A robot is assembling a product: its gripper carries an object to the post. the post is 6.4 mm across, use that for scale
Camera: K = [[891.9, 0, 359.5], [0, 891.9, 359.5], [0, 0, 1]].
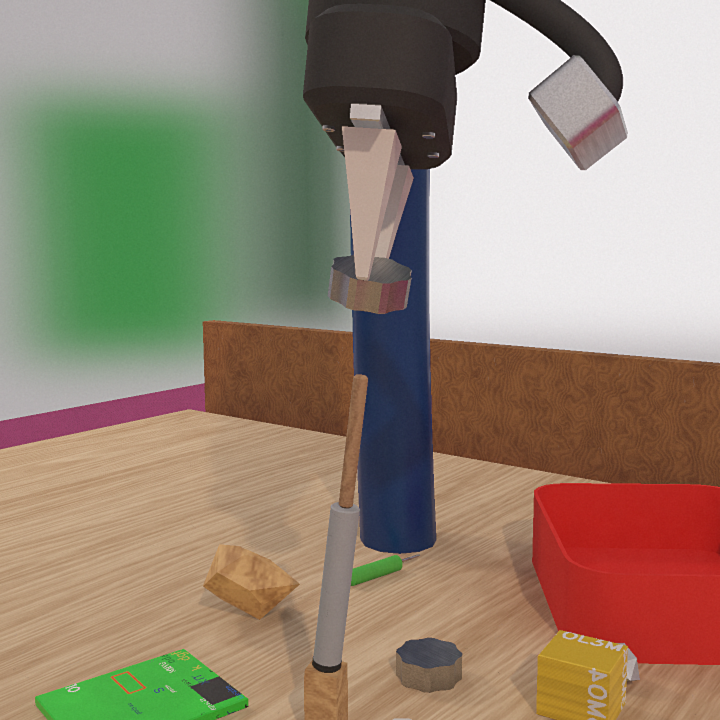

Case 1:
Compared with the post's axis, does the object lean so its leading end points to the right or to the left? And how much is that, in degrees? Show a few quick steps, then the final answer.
Leading end at [367, 297]
10 mm back along its center line: [370, 275]
If it were straight, that would be at [370, 274]
The difference has a component of 0.6 px to the right
At about 2.4 px/mm, that's 0.6 / 2.4 = 0.2 mm
Its tail end leans asin(0.2 / 10) = 1° that way, so its leading end points to the left
So: 1° left

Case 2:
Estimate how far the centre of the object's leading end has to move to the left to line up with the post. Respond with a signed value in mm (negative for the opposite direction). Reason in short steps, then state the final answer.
Leading end at [367, 297], post at [361, 375]
Gap along the axis ≈ 33.6 mm
Pushed straight on, it lands at [358, 375]
Its miss has a component of 2.5 px to the left
Scale that way ≈ 2.34 px/mm
Offset = 2.5 / 2.34 = 1.1 mm
So: -1.1

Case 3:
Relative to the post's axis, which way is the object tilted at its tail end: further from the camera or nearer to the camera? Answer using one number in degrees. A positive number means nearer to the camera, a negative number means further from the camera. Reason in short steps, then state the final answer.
If it were straight, the object would be seen about 83° from end-on
It's seen about 69° from end-on
Its tail end leans 83 - 69 = 14° nearer to the camera, so its leading end points further from the camera
So: 14

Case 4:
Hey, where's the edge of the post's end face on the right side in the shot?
[366, 376]

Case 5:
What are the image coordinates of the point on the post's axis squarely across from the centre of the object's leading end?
[370, 297]
